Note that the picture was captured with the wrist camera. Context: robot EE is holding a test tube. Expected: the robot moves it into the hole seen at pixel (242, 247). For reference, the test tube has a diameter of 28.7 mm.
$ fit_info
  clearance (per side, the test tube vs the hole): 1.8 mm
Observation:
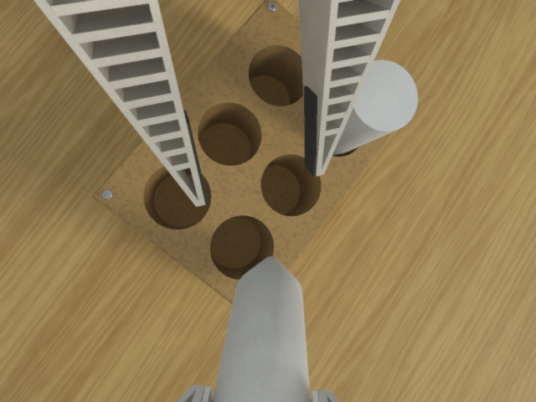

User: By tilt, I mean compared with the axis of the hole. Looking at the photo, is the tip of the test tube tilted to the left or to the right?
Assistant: To the right.
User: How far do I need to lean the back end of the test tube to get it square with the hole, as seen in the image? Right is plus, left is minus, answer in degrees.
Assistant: 12°
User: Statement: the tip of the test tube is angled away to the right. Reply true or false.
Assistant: true
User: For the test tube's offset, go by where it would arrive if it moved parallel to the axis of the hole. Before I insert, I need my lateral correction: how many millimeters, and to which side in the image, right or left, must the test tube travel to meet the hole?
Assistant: 13 mm, left
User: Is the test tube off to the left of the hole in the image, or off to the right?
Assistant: It's off to the right.
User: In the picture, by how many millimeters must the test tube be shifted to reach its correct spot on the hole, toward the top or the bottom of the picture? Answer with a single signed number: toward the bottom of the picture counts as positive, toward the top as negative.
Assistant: -7 mm
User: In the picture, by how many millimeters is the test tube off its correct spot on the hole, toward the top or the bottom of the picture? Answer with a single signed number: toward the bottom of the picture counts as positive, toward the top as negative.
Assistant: +7 mm
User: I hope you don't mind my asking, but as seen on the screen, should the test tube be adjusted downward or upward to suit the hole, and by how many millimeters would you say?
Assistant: Upward, 7 mm
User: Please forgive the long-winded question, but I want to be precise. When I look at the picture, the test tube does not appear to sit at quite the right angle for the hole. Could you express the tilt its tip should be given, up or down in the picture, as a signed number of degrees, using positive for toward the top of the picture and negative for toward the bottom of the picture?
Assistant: -24°
